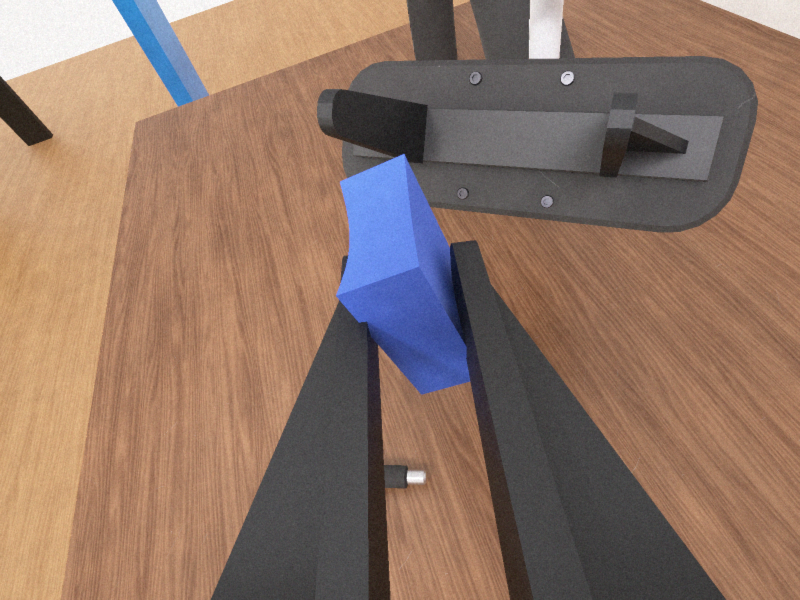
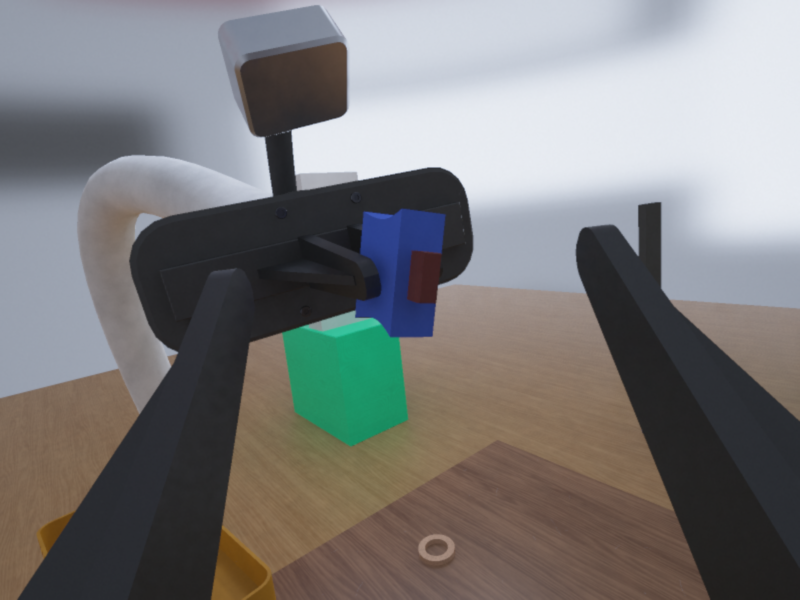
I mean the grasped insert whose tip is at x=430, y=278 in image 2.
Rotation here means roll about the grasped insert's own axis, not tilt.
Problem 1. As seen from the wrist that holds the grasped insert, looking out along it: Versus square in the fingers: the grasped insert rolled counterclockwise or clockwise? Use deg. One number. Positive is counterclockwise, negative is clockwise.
17.9
